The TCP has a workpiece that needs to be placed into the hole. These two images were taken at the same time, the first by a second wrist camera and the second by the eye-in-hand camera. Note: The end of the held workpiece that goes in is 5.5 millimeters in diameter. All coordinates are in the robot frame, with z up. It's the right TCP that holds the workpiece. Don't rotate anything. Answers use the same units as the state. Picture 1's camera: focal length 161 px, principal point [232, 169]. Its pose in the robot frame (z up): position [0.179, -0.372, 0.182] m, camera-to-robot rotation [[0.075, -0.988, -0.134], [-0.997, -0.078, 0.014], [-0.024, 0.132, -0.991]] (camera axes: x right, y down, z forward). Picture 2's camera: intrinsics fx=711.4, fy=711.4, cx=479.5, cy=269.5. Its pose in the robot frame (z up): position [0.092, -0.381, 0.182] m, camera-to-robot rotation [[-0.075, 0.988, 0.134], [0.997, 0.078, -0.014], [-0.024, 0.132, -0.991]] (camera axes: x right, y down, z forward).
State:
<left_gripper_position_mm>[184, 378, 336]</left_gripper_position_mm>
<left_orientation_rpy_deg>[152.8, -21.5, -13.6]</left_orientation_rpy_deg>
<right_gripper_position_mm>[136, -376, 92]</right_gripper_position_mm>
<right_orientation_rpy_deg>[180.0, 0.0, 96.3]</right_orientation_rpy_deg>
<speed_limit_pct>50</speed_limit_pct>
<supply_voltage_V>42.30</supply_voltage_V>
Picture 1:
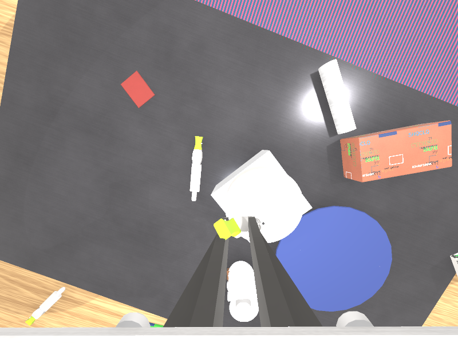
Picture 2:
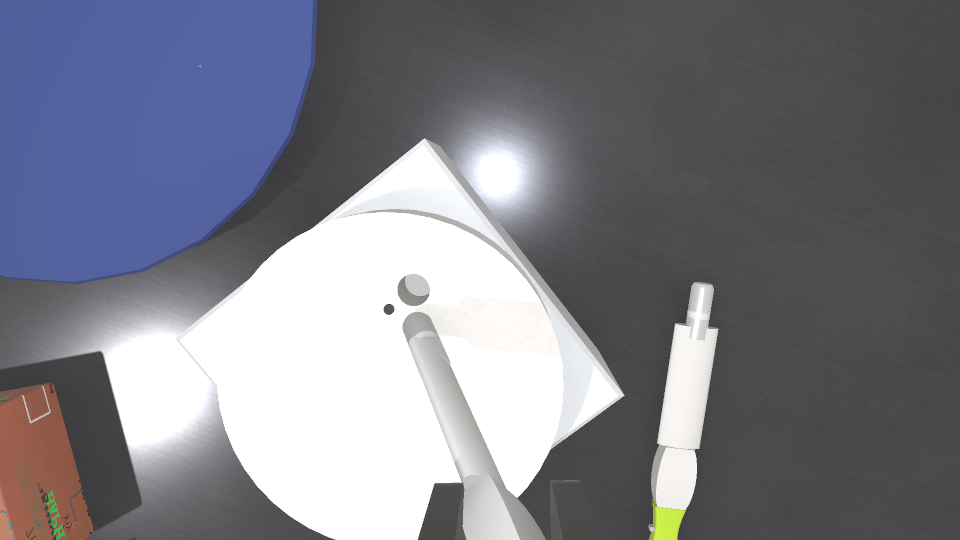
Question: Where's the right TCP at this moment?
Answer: [136, -376, 92]

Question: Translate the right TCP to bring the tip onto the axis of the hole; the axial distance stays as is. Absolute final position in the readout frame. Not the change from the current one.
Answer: [130, -377, 92]
